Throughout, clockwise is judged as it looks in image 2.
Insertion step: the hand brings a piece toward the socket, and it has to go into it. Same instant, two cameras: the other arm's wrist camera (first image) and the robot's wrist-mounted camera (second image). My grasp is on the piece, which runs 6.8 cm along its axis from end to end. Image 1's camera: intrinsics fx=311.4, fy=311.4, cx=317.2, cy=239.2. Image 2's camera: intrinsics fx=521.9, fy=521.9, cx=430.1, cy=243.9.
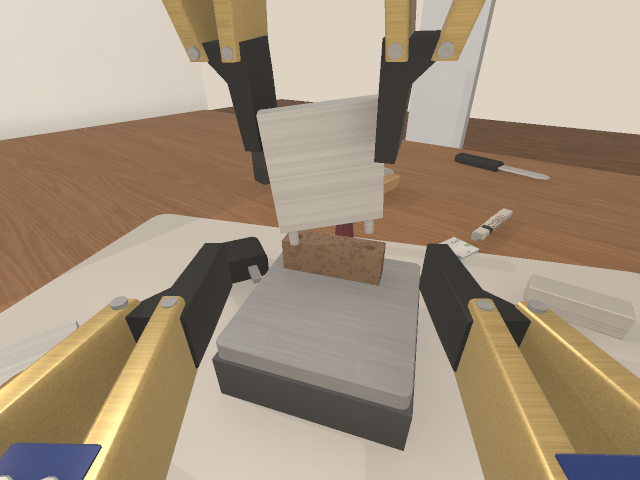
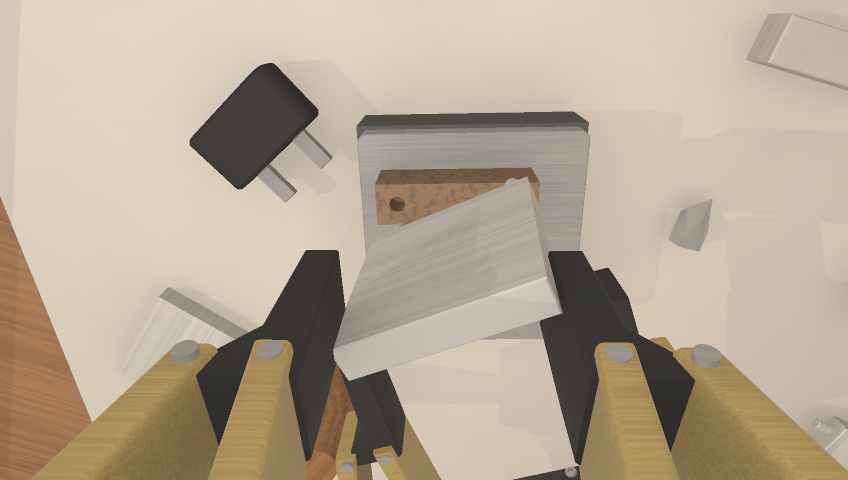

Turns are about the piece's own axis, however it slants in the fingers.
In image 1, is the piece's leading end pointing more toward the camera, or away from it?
Away
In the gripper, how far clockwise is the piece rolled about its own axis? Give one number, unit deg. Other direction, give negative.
-25.3
